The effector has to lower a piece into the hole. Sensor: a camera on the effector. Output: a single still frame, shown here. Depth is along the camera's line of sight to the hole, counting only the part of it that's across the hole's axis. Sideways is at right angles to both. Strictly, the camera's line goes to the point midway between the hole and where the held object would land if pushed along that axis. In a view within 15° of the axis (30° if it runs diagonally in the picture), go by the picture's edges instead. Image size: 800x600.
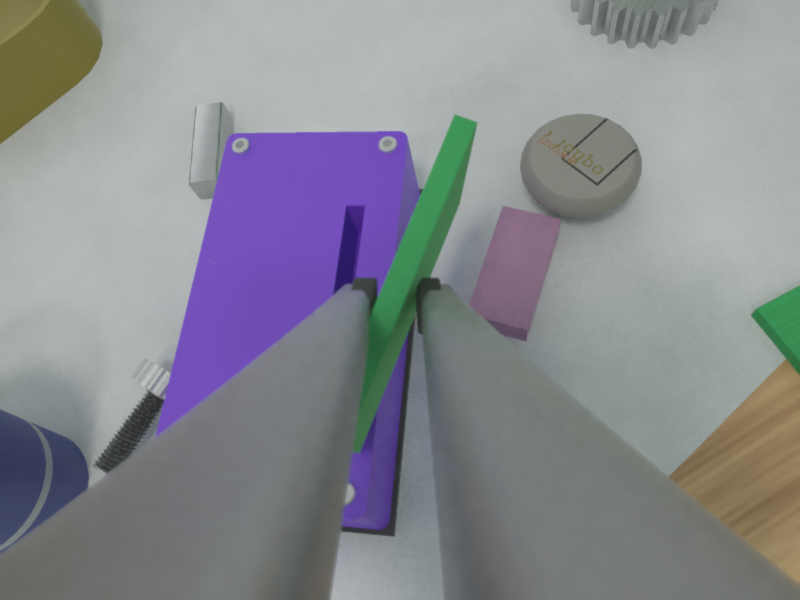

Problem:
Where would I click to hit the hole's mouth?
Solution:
(339, 319)

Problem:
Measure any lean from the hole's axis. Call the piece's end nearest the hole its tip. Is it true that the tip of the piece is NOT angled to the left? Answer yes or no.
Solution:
no

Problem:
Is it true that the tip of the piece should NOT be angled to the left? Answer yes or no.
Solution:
yes

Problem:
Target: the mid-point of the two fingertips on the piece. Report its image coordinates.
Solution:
(396, 295)

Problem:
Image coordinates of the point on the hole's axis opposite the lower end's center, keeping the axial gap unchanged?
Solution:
(335, 314)

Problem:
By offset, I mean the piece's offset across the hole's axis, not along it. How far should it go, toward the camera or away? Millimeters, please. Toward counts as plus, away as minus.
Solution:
-9.8 mm

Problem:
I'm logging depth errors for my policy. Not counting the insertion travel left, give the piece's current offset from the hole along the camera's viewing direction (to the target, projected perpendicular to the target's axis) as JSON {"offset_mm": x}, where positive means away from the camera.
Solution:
{"offset_mm": -9.8}

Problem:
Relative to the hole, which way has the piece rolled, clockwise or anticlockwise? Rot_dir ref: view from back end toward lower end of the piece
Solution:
clockwise

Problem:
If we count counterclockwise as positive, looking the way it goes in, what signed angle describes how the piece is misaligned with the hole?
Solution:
-17°

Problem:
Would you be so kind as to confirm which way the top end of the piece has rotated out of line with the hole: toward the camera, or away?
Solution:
Toward

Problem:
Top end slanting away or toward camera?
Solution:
toward

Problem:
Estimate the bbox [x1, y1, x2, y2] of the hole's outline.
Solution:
[309, 205, 365, 454]

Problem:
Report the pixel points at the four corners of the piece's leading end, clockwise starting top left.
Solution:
(442, 197), (459, 204), (359, 453), (340, 445)

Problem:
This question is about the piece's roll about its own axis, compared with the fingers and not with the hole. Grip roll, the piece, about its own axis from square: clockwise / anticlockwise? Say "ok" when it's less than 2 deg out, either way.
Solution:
clockwise

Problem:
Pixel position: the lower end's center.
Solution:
(402, 319)

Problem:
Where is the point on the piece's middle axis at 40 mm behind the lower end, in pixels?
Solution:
(402, 275)

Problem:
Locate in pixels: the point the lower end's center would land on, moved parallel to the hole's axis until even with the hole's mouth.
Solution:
(405, 324)
